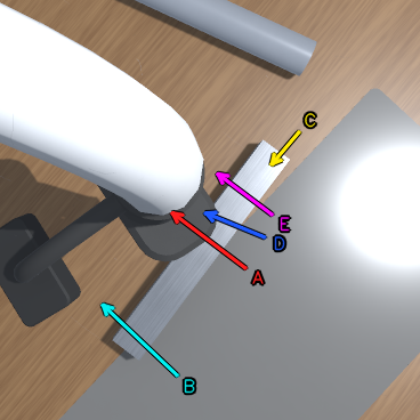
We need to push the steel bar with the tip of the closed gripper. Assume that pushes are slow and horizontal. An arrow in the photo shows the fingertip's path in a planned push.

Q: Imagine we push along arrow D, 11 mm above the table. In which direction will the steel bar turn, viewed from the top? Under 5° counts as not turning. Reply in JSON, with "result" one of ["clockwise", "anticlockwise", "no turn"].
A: {"result": "anticlockwise"}

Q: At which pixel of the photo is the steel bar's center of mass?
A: (200, 249)

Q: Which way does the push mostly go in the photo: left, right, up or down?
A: left

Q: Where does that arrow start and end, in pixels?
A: From (264, 237) to (206, 213)
